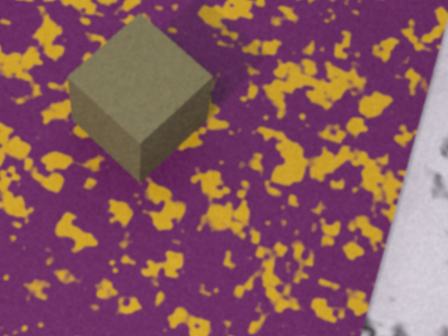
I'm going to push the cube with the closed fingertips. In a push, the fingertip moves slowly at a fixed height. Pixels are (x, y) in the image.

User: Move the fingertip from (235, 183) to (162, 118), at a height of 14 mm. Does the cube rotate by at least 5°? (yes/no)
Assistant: no
